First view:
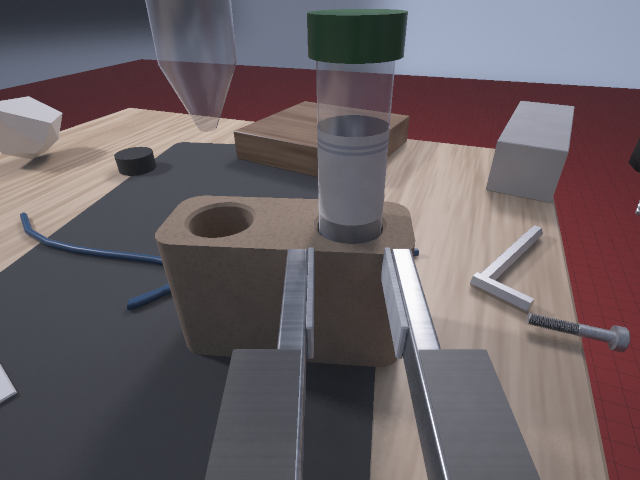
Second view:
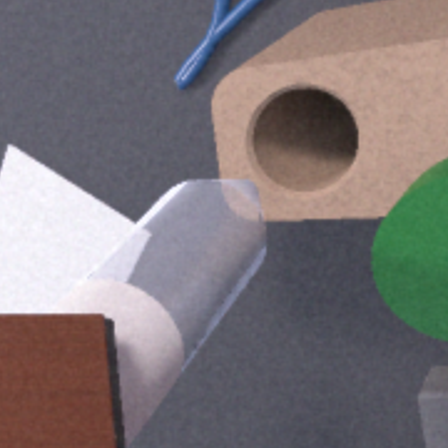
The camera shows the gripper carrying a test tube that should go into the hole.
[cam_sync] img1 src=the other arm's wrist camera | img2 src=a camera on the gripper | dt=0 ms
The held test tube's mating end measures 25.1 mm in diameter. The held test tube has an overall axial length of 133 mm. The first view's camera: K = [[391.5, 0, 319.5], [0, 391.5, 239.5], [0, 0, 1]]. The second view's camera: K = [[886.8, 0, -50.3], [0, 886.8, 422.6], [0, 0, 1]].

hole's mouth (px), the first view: (220, 218)
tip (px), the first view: (207, 128)
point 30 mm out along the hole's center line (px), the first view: (208, 149)
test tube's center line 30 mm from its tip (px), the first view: (194, 37)
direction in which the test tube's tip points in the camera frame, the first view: [-0.03, 0.80, 0.59]
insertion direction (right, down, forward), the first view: [0.01, 0.84, 0.55]
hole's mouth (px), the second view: (301, 143)
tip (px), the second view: (244, 192)
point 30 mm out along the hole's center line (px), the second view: (255, 185)
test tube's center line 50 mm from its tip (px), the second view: (154, 298)
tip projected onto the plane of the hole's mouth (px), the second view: (304, 138)
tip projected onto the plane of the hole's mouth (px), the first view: (223, 217)

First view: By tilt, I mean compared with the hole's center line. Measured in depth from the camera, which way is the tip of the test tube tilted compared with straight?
Away from the camera

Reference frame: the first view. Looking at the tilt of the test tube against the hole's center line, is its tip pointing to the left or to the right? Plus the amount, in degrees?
left, 1°
